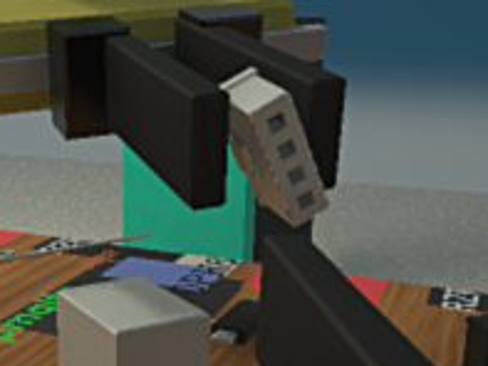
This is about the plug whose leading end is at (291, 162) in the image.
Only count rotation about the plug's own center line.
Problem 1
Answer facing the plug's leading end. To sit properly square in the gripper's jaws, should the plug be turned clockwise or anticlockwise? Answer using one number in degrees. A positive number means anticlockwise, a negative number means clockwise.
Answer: -24

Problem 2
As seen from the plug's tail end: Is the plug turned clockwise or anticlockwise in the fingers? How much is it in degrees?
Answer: clockwise, 24°

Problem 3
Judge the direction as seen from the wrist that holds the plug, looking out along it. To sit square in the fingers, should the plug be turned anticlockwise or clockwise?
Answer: anticlockwise
